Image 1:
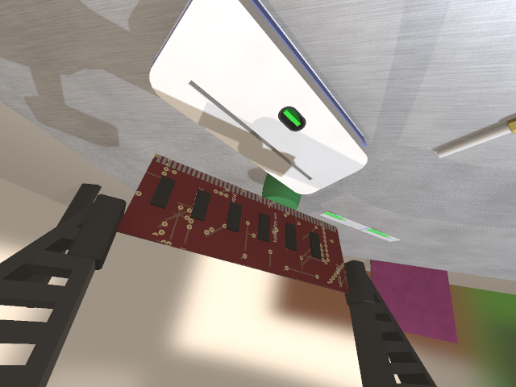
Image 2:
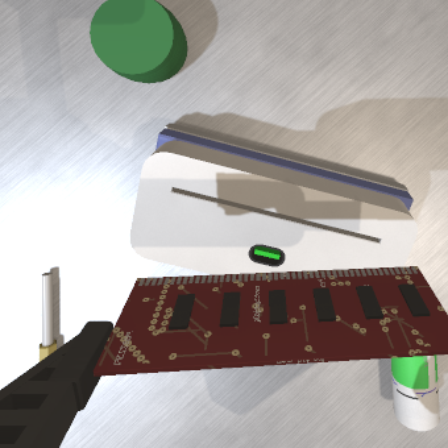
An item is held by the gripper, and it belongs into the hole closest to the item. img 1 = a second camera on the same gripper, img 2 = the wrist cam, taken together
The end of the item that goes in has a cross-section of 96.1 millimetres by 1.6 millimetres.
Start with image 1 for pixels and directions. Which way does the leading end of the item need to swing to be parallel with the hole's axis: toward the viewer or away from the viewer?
toward
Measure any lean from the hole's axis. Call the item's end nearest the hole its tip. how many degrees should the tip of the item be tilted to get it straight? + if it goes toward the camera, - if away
+3°
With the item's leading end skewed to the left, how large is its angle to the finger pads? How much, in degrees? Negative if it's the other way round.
-4
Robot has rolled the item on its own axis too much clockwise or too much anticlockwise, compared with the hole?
anticlockwise
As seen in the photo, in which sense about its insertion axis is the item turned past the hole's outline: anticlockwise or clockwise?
anticlockwise
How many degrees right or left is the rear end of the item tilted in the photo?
3° left.
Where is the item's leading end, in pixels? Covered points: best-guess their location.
(260, 196)
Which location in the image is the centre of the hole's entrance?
(263, 141)
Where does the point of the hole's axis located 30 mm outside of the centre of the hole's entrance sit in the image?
(263, 181)
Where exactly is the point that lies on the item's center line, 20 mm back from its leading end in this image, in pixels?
(258, 234)
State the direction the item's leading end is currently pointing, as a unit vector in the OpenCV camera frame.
[0.05, -0.77, 0.63]
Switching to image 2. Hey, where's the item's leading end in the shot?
(281, 273)
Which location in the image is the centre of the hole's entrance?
(279, 216)
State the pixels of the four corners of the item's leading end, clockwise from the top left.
(145, 277), (410, 266), (410, 269), (145, 281)
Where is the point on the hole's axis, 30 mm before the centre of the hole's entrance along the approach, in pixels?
(276, 256)
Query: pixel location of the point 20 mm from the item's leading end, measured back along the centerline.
(284, 318)
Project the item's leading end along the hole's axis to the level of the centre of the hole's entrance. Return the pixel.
(283, 215)
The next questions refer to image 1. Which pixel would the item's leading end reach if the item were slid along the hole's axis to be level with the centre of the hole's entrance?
(260, 140)
